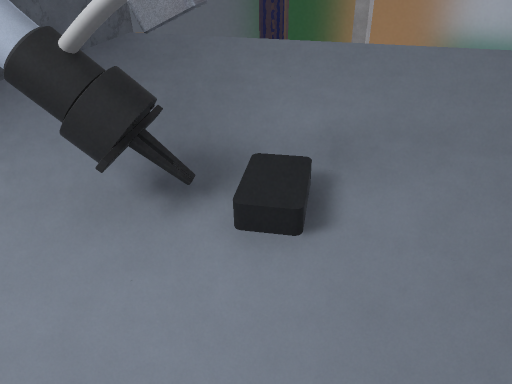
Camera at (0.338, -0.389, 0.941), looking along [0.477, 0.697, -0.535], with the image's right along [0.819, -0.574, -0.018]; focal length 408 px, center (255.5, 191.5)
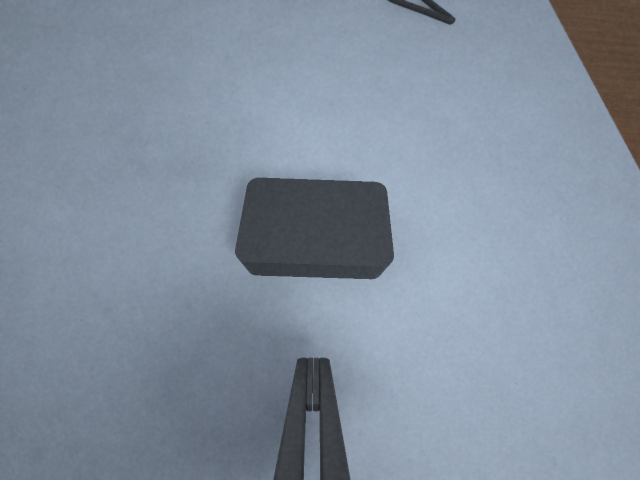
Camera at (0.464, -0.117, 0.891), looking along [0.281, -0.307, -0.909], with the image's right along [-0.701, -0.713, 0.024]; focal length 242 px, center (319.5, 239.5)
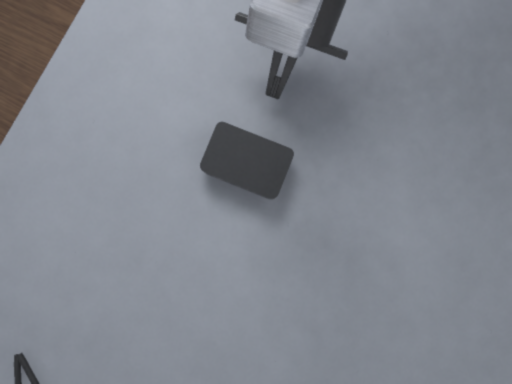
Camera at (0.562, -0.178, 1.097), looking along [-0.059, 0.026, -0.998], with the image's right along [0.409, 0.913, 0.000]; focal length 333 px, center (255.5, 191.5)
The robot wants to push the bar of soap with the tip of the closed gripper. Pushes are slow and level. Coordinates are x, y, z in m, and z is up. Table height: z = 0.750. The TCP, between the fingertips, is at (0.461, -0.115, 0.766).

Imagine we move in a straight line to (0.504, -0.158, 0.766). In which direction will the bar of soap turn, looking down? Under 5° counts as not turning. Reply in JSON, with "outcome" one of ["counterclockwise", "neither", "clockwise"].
{"outcome": "neither"}
